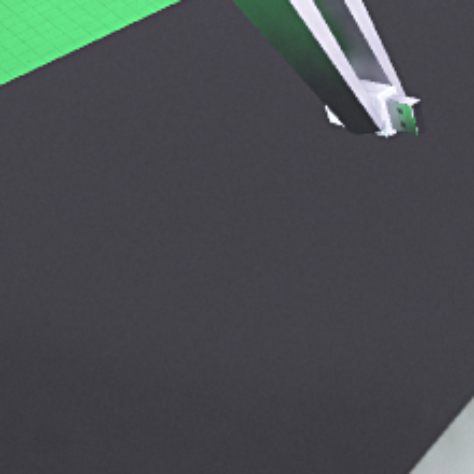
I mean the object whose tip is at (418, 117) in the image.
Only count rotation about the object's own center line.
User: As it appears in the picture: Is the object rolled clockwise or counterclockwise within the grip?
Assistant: Clockwise

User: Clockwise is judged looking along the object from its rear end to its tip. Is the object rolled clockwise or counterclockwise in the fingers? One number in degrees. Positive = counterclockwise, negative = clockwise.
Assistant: 9
